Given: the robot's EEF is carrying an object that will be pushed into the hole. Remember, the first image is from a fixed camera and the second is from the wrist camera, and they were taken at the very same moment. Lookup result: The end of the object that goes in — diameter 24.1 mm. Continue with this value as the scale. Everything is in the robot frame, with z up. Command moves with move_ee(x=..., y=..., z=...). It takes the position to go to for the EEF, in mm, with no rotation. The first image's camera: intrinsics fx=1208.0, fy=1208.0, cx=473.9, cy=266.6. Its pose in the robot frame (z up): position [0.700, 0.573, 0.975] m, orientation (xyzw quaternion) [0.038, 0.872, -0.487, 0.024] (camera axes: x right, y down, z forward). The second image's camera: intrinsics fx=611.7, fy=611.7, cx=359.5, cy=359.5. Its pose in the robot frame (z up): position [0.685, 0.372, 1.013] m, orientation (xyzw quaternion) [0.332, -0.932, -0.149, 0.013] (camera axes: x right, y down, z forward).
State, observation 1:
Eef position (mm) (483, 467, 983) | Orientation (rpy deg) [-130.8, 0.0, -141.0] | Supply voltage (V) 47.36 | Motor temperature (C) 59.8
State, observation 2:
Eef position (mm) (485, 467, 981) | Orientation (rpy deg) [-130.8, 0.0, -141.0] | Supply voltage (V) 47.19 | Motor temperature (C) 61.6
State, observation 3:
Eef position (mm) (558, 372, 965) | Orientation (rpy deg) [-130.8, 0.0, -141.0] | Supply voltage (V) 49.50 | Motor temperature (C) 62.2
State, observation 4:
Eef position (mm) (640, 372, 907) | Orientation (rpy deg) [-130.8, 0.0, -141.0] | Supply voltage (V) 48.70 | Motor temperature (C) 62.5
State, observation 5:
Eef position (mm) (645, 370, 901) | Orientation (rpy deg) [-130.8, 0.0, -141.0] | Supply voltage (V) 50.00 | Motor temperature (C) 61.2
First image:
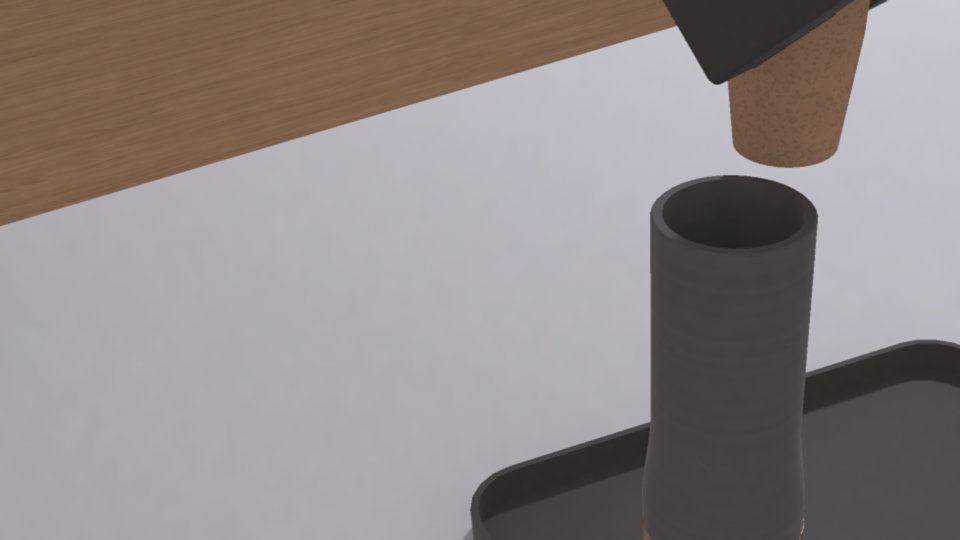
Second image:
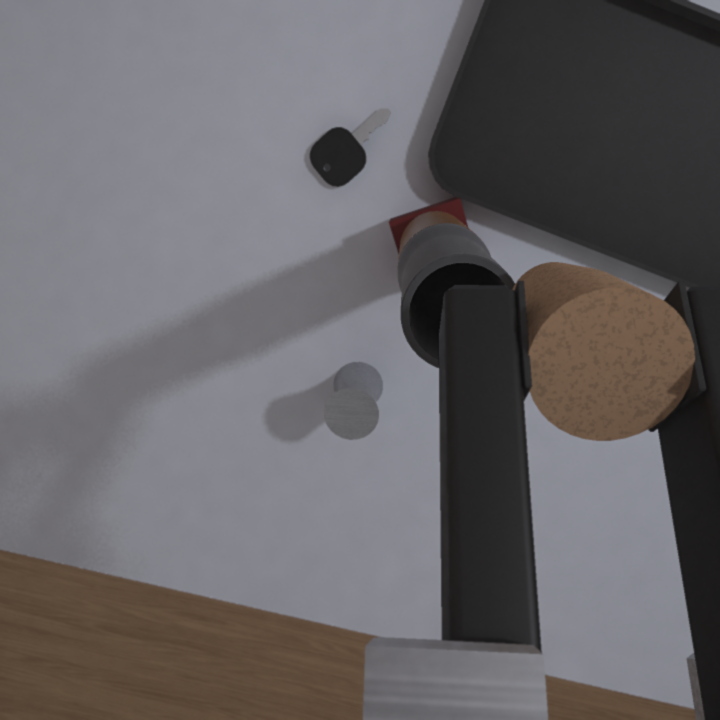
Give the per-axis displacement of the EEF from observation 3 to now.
(87, -2, -64)
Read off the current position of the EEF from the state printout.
(645, 370, 901)
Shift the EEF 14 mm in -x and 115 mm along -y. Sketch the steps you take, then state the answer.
Now at (645, 370, 901)
Move by (-14, -115, 0)
x: 645 - 14 = 631
y: 370 - 115 = 255
z: 901 + 0 = 901
So: move_ee(x=631, y=255, z=901)
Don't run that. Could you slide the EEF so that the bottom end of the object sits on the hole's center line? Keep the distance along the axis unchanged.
move_ee(x=658, y=385, z=901)
